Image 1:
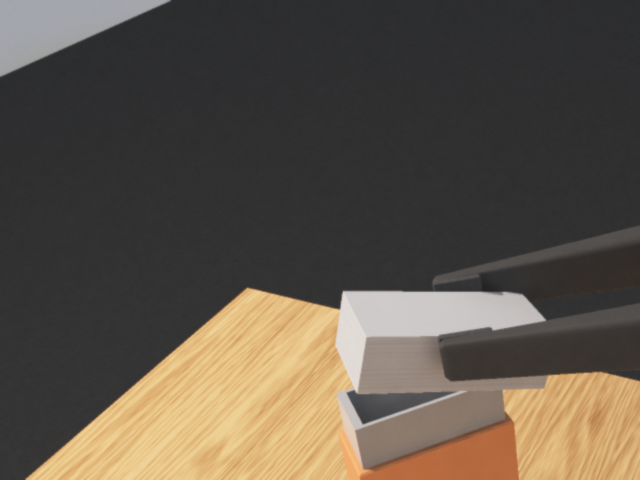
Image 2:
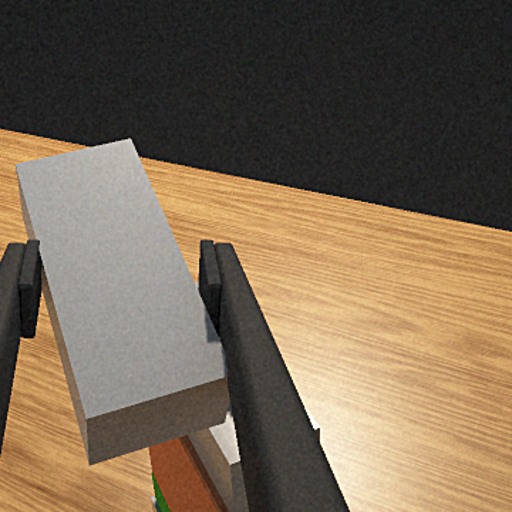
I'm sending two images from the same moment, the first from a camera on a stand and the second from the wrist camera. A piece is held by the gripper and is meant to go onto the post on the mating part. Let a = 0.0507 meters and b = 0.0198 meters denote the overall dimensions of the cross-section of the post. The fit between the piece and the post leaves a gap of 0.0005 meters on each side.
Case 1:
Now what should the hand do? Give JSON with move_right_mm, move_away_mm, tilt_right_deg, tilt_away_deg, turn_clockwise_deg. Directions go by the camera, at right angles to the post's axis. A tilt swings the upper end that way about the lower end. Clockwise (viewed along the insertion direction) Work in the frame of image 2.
{"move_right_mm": 20.8, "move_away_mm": 7.2, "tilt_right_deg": -6, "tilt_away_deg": 17, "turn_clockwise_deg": -4}
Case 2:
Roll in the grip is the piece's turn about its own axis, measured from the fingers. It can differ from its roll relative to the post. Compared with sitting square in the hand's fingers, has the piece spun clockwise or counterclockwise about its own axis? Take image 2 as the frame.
Counterclockwise
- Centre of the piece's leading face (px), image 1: [437, 367]
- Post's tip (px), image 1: [417, 386]
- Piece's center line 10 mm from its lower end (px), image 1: [444, 337]
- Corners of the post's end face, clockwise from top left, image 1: [336, 393], [475, 346], [501, 379], [354, 430]
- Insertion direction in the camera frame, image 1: [0.18, 0.85, 0.49]
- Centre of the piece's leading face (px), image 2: [112, 309]
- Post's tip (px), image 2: [217, 358]
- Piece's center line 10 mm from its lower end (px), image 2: [112, 281]
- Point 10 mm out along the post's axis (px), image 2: [214, 323]
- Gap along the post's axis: 24 mm
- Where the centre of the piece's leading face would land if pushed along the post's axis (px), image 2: [126, 394]
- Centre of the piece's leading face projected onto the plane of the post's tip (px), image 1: [446, 427]
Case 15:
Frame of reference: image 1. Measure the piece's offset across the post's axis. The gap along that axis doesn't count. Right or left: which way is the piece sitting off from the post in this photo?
right
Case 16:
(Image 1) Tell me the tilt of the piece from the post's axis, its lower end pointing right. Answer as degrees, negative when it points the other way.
-17
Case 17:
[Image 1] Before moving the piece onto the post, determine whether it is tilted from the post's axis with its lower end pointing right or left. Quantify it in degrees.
17° left
